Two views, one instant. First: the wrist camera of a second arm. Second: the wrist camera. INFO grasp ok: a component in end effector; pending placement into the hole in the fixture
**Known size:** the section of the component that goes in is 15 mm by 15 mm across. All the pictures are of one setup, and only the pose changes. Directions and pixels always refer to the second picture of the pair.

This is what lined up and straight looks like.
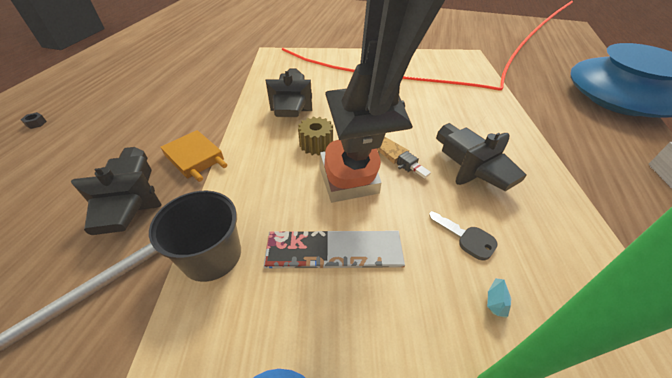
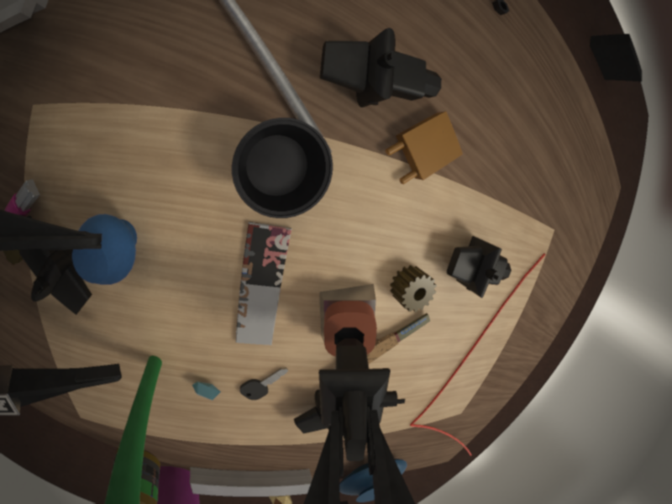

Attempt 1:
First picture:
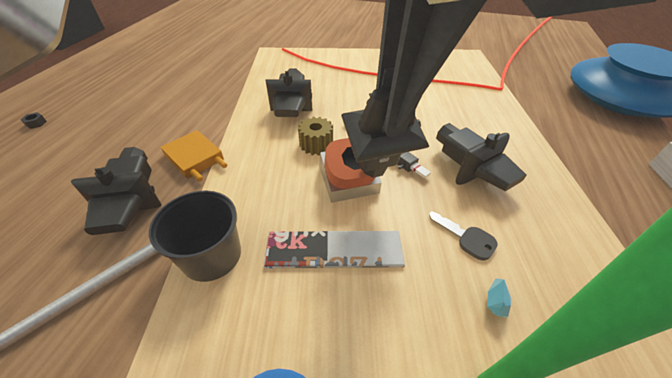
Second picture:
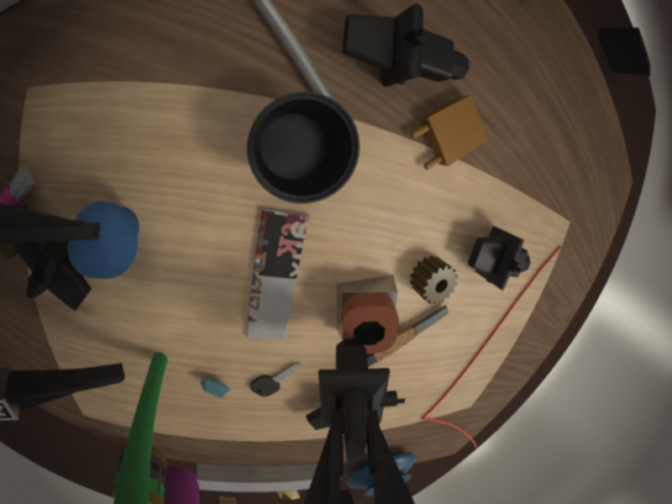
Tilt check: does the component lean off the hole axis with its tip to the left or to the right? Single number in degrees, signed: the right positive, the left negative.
-1

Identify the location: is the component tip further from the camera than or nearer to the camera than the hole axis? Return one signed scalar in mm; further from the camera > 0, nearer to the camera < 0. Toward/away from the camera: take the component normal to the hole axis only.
7.3

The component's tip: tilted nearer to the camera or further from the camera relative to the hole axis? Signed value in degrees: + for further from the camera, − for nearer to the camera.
2
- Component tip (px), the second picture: (349, 348)
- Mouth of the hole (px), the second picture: (369, 333)
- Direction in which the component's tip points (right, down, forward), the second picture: [0.00, -0.36, 0.93]

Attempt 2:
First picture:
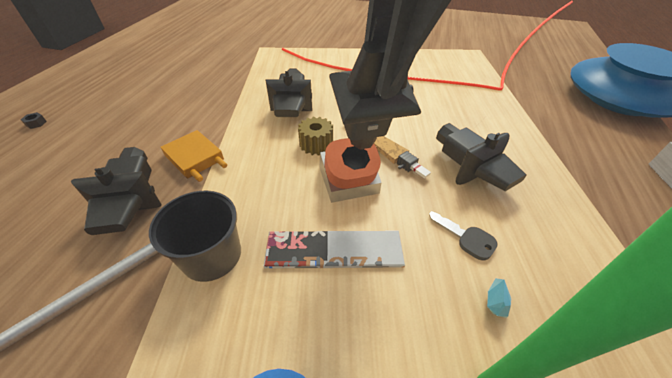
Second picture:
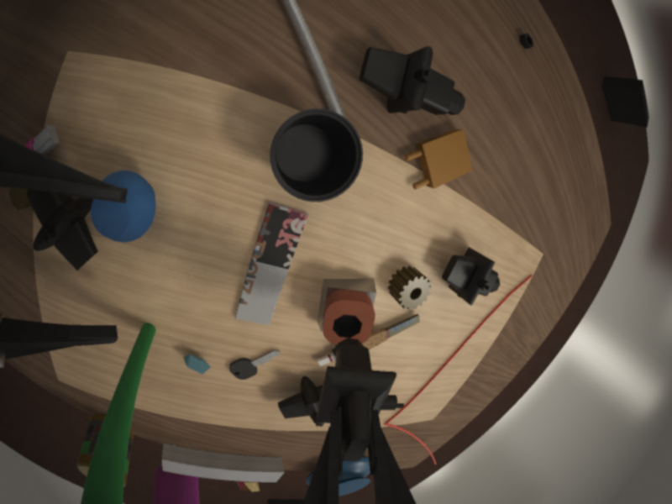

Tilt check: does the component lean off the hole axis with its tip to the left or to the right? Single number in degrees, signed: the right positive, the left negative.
0

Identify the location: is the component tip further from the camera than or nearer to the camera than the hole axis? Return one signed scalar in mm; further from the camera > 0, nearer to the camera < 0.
1.5

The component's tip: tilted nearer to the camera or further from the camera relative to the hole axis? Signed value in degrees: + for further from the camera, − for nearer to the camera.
0
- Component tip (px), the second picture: (350, 348)
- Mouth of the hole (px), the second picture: (347, 326)
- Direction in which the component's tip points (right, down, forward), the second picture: [0.00, -0.36, 0.93]

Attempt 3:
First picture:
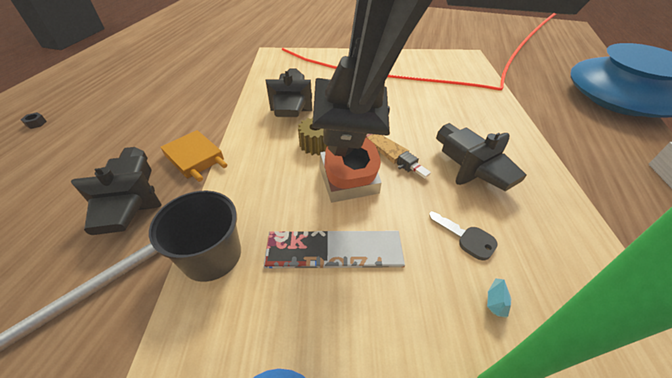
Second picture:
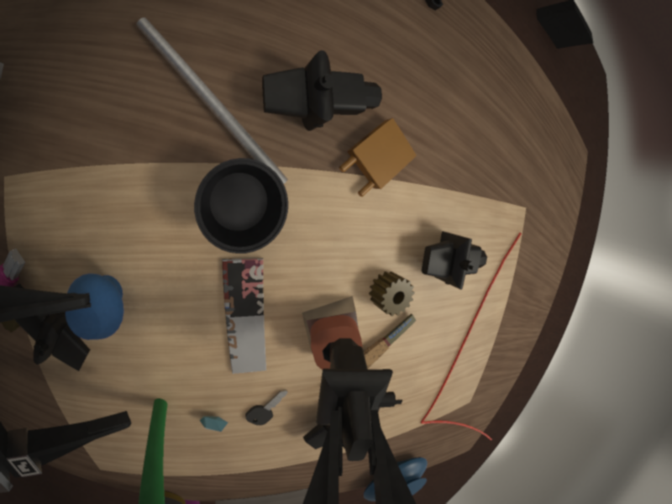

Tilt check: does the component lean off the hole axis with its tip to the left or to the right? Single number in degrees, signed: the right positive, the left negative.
2

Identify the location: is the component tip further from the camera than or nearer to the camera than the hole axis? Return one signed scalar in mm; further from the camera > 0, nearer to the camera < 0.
-10.3

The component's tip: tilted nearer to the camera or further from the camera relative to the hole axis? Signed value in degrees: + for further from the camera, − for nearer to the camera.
-3
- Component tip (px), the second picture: (343, 347)
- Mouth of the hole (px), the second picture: (337, 352)
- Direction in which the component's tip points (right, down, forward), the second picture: [-0.07, -0.37, 0.93]

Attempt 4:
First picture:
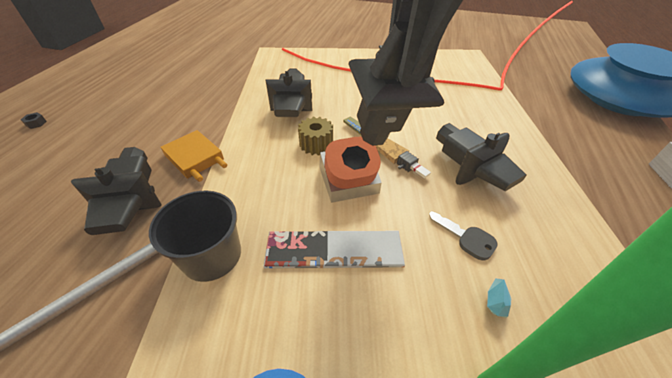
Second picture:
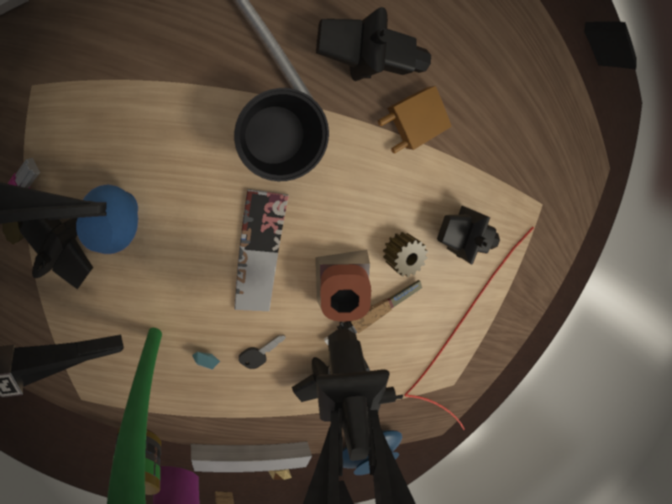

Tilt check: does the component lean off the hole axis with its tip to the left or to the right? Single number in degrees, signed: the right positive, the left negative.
-3

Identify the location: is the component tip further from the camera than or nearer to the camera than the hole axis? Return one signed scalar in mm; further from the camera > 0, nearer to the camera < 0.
5.2

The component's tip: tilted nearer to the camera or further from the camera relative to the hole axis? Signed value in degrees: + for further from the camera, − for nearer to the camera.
-7
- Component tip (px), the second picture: (341, 338)
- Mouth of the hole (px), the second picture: (345, 301)
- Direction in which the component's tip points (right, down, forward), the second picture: [-0.10, -0.53, 0.85]
